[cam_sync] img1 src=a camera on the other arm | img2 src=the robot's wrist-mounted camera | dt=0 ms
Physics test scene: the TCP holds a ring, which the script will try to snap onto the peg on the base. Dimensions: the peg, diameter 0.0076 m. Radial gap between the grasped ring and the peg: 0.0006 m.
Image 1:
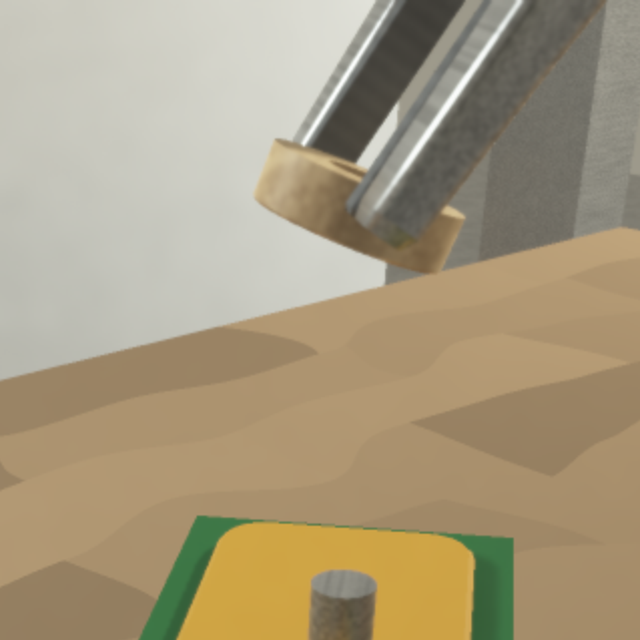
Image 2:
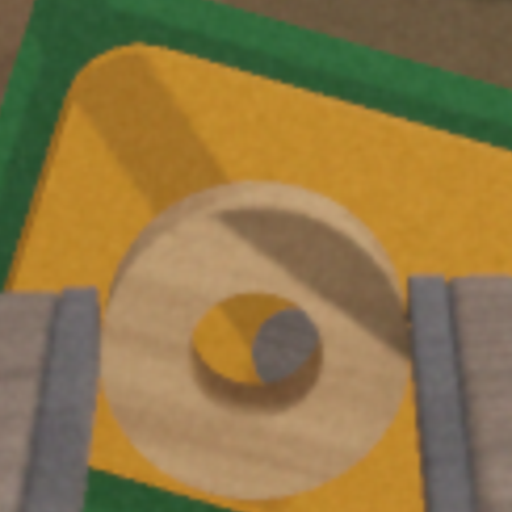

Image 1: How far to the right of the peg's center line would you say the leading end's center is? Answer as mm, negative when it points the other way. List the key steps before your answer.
Leading end at [345, 234], peg at [343, 583]
Gap along the axis ≈ 39.5 mm
Pushed straight on, it lands at [324, 594]
Its miss has a component of 18.9 px to the left
Scale that way ≈ 8.85 px/mm
Offset = 18.9 / 8.85 = 2.1 mm
Answer: -2.1
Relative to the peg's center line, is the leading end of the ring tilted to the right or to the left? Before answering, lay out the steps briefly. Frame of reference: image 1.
Leading end at [345, 234]
10 mm back along its center line: [389, 131]
If it were straight, that would be at [352, 125]
The difference has a component of 37.7 px to the right
At about 10.69 px/mm, that's 37.7 / 10.69 = 3.5 mm
Its tail end leans asin(3.5 / 10) = 20° that way, so its leading end points to the left
Answer: left
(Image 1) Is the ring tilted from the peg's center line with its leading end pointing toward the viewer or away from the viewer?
toward
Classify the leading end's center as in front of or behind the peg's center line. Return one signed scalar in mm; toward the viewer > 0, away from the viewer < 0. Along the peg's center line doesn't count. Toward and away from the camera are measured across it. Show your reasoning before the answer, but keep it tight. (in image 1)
Leading end at [345, 234], peg at [343, 583]
Gap along the axis ≈ 39.5 mm
Pushed straight on, it lands at [324, 594]
Its miss has a component of 11.9 px toward the viewer
Scale that way ≈ 3.88 px/mm
Offset = 11.9 / 3.88 = 3.1 mm
Answer: 3.1
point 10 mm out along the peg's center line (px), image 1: [349, 502]
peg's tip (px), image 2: [297, 352]
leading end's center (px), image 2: [255, 322]
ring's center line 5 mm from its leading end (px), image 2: [255, 352]
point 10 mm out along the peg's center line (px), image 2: [296, 355]
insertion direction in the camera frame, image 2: [-0.02, 0.15, 0.99]
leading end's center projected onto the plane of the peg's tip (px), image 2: [267, 320]
